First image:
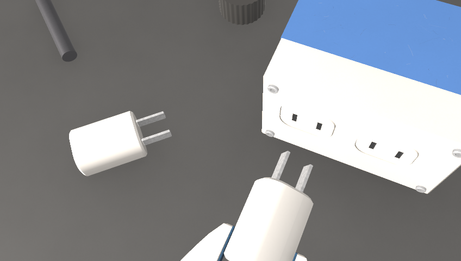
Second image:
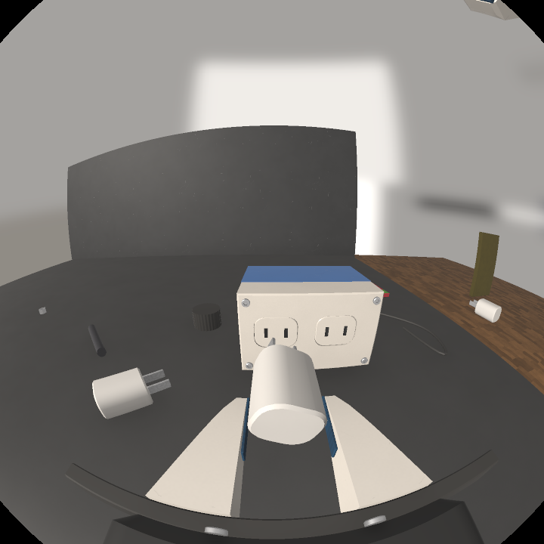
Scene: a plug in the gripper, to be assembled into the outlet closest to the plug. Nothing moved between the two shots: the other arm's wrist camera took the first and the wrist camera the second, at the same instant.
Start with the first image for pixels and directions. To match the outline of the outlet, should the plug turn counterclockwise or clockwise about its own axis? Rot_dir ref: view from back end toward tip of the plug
counterclockwise
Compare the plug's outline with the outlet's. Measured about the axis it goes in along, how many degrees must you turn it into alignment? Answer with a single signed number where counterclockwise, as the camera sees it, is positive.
+25 degrees
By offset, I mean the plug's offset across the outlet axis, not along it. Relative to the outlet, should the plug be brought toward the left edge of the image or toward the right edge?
It should be brought toward the left edge.
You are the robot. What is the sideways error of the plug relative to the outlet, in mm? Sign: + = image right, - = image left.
+2.5 mm
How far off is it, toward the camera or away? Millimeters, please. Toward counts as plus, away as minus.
+5.1 mm
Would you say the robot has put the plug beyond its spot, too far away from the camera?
No
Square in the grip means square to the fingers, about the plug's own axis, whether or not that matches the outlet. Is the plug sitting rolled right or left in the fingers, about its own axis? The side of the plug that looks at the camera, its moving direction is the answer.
right
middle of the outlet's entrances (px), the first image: (306, 121)
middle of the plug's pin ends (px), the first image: (297, 158)
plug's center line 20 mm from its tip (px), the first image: (281, 197)
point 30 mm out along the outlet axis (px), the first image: (285, 175)
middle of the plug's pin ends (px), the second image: (282, 346)
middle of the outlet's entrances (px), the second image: (276, 333)
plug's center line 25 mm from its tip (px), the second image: (284, 376)
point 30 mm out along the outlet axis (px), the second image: (277, 361)
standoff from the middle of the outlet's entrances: 22.2 mm
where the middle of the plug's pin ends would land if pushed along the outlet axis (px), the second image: (280, 326)
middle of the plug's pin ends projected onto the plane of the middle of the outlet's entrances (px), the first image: (313, 119)
